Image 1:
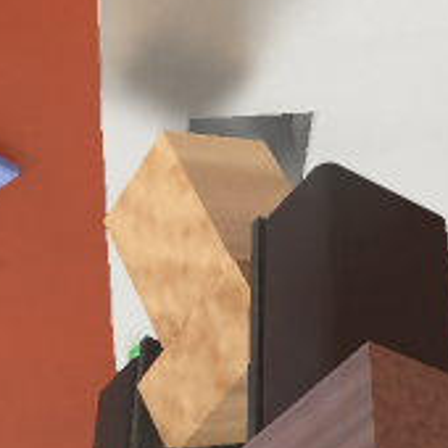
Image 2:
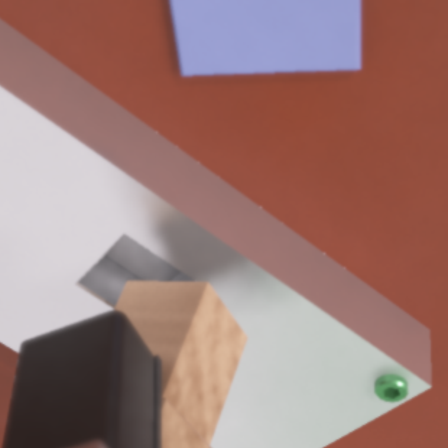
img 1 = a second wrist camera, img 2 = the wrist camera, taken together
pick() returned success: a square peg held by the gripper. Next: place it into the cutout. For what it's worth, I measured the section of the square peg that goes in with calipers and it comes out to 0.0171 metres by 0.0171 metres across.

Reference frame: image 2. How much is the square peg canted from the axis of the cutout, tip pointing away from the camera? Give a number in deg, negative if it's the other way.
-16
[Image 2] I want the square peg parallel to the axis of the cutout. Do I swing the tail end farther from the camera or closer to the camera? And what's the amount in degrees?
16° closer
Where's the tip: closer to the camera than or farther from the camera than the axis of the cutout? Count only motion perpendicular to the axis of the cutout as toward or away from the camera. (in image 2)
Closer
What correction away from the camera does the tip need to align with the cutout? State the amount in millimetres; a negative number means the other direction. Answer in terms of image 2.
6.7
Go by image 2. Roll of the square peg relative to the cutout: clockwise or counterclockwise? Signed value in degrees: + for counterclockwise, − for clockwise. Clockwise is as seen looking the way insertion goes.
-30
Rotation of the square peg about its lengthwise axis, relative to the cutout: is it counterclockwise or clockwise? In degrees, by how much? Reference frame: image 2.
30° clockwise
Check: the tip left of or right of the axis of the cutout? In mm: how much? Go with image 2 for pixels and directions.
10.4 mm right
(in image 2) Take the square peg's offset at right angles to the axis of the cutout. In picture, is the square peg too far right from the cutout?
Yes
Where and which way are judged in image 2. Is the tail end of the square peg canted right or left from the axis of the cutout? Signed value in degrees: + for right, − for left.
-6
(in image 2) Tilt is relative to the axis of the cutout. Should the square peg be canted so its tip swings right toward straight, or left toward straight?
Left
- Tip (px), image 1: (184, 181)
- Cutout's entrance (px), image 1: (248, 157)
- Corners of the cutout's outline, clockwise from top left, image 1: (189, 120), (314, 114), (301, 190), (186, 198)
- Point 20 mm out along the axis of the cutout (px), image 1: (267, 272)
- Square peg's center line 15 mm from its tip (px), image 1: (229, 266)
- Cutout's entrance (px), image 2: (137, 284)
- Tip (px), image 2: (187, 309)
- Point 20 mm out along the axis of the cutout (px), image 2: (112, 361)
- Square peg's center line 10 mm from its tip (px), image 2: (169, 356)
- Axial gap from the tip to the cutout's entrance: 9.0 mm
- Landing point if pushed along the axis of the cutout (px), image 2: (196, 276)
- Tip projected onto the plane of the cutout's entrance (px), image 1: (178, 130)
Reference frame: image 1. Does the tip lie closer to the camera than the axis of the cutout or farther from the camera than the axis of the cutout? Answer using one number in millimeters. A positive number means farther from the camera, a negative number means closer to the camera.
-8.1
